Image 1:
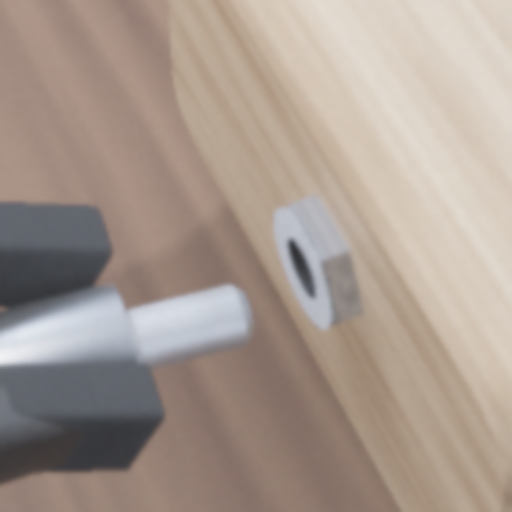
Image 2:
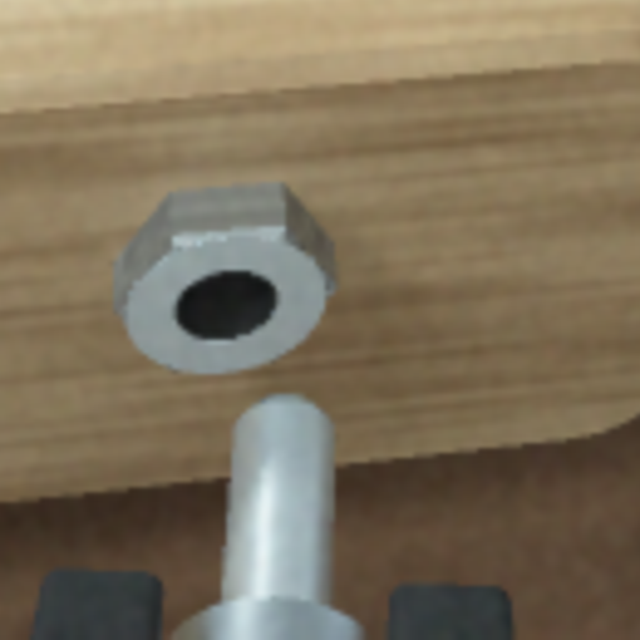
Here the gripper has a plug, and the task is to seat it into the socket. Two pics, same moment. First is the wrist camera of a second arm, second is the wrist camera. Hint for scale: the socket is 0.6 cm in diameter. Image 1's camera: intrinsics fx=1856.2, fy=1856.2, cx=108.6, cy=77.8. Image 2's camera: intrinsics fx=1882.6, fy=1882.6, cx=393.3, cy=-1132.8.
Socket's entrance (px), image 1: (302, 268)
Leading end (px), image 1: (247, 312)
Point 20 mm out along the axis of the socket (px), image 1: (96, 347)
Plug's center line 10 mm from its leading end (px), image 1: (137, 340)
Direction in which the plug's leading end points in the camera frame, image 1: [0.97, -0.23, 0.12]
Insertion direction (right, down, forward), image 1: [0.92, -0.33, 0.20]
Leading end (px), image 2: (285, 417)
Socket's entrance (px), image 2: (226, 305)
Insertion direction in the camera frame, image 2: [-0.13, -0.35, 0.93]
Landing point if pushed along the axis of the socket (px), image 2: (277, 286)
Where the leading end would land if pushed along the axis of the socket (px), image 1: (316, 285)
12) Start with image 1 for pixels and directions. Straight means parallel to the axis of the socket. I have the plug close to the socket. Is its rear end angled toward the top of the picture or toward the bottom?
Top
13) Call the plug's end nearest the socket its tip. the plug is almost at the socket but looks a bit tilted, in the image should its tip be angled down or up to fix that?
its tip should be angled up.
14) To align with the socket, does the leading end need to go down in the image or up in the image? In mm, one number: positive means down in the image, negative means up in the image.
-1.9
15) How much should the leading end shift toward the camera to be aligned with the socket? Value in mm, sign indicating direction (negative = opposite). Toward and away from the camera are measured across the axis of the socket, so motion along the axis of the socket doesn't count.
-2.5
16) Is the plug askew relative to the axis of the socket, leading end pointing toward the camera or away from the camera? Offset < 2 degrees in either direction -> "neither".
Toward
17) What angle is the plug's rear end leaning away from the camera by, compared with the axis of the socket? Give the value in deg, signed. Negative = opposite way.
+3
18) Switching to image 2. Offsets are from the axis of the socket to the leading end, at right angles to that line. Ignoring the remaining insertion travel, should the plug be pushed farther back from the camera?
Yes.
